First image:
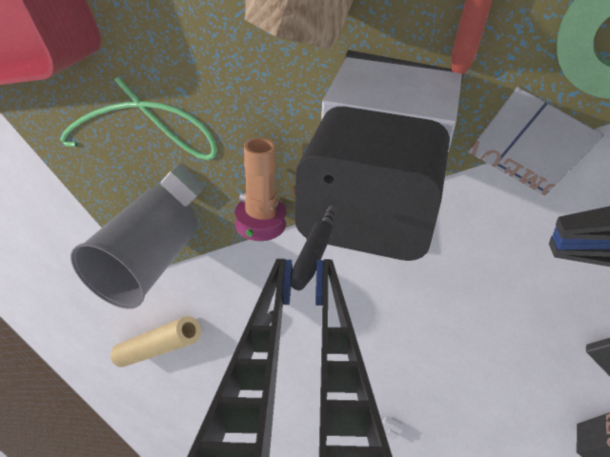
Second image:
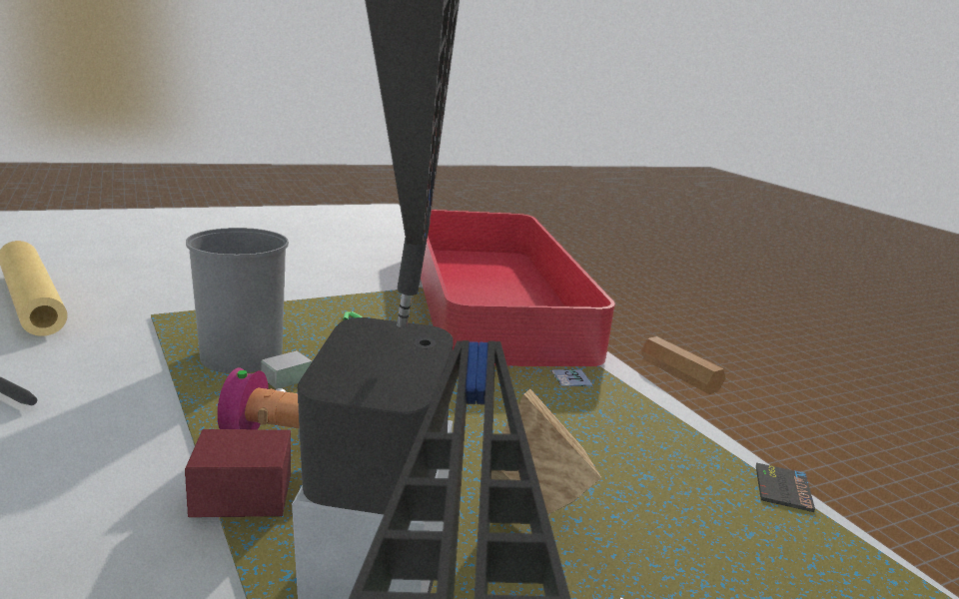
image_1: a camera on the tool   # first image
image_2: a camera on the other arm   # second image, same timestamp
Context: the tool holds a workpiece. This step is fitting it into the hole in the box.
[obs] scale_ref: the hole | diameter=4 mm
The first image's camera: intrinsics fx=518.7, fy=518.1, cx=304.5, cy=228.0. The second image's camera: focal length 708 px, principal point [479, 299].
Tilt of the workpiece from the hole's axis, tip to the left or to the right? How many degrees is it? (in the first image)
2.2 deg right
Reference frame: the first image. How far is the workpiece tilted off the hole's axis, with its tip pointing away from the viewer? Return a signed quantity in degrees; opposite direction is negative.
6.4
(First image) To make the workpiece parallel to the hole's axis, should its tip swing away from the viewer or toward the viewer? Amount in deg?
6.4 deg toward
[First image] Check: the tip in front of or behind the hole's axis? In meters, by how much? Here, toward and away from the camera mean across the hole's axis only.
0.0064 m behind
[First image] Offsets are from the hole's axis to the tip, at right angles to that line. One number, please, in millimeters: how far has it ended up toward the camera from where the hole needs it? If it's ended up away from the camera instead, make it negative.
-6.4 mm
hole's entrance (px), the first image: [328, 179]
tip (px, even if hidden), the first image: [332, 208]
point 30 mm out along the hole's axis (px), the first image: [307, 229]
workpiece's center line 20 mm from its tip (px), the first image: [319, 238]
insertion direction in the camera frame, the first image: [0.27, -0.62, 0.73]
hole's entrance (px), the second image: [424, 343]
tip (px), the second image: [401, 326]
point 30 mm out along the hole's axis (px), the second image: [428, 264]
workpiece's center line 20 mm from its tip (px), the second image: [410, 274]
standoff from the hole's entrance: 0.0075 m
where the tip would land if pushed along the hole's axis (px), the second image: [401, 345]
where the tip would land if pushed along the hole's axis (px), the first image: [337, 197]
